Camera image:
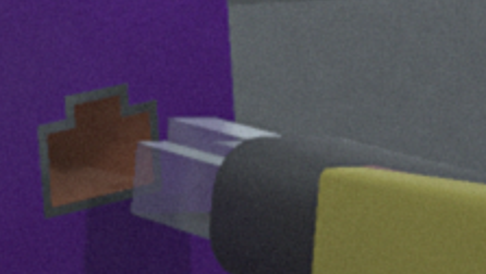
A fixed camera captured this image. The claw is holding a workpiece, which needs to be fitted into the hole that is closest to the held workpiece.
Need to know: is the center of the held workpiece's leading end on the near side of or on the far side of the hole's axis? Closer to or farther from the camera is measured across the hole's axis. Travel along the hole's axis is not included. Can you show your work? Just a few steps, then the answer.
Tip at (185, 176), hole at (100, 158)
Gap along the axis ≈ 8.7 mm
Pushed straight in, it lands at (128, 163)
Its miss has a component of 27.7 px to the far side
Scale that way ≈ 8.35 px/mm
Offset = 27.7 / 8.35 = 3.3 mm
Final answer: far side

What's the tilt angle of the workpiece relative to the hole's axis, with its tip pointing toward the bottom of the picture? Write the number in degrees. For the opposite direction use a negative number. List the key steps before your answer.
Tip at (185, 176)
10 mm back along its center line: (249, 195)
If it were straight, that would be at (255, 192)
The difference has a component of 4.0 px toward the bottom of the picture
At about 11.22 px/mm, that's 4.0 / 11.22 = 0.4 mm
Its tail end leans asin(0.4 / 10) = 2° that way, so its tip points toward the top of the picture
Final answer: -2

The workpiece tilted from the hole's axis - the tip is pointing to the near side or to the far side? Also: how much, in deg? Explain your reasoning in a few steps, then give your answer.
Tip at (185, 176)
10 mm back along its center line: (249, 195)
If it were straight, that would be at (255, 192)
The difference has a component of 4.4 px to the near side
At about 8.53 px/mm, that's 4.4 / 8.53 = 0.5 mm
Its tail end leans asin(0.5 / 10) = 3° that way, so its tip points to the far side
Final answer: far side, 3°

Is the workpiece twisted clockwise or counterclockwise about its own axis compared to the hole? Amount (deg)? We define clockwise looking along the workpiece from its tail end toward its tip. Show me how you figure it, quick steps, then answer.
Across its tip, its midline runs from (181, 223) to (189, 129)
Matched to the hole, that would run from (187, 222) to (182, 130)
So it's rolled about 10° clockwise
Final answer: clockwise, 10°
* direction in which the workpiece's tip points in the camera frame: [-0.50, -0.13, 0.85]
